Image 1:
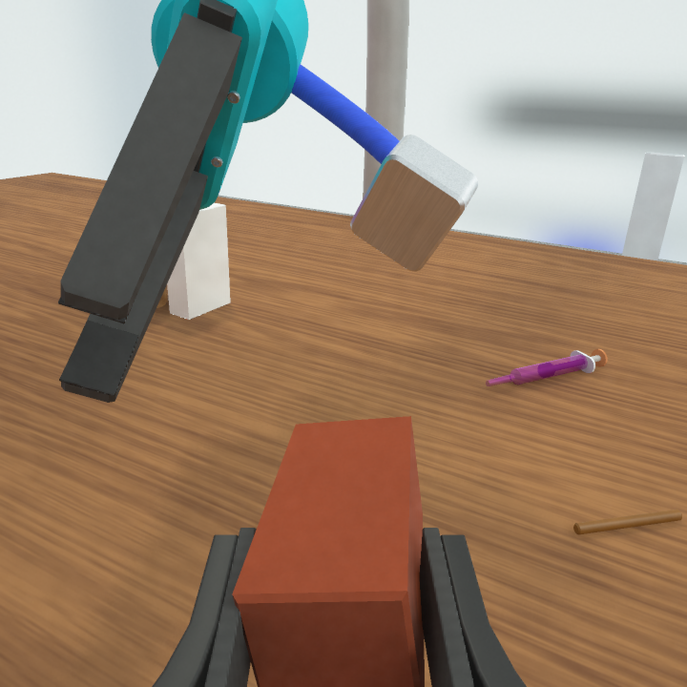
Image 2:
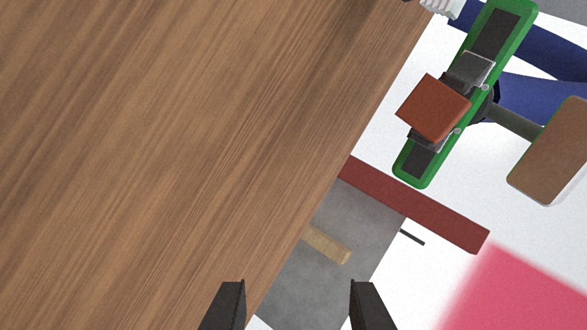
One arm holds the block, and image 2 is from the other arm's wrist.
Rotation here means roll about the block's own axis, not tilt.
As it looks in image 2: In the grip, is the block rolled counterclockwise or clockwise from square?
clockwise
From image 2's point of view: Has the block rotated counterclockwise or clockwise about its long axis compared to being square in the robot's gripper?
clockwise
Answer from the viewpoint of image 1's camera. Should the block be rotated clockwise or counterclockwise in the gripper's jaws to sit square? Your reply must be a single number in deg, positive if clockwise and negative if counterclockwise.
+8
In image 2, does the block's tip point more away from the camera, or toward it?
toward
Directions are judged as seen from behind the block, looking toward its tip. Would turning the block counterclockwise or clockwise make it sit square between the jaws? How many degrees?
8° clockwise
